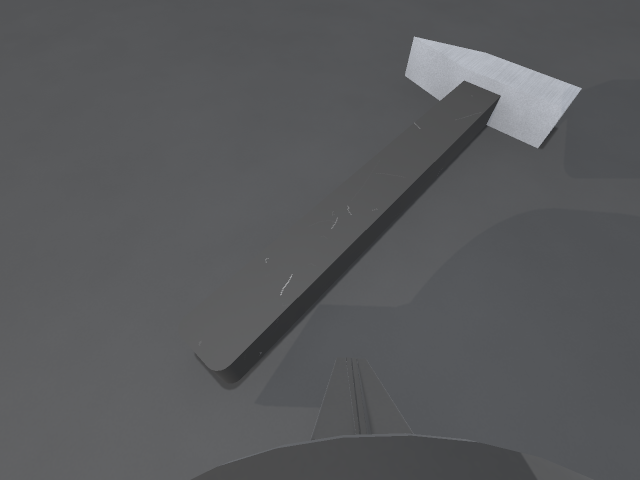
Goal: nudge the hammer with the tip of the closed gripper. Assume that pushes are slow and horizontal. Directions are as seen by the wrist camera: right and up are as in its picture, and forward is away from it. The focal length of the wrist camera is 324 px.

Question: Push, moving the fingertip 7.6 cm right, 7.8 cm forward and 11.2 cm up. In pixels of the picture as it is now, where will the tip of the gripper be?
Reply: (478, 107)

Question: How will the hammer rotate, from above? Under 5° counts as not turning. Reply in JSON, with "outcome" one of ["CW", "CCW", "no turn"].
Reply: {"outcome": "CW"}
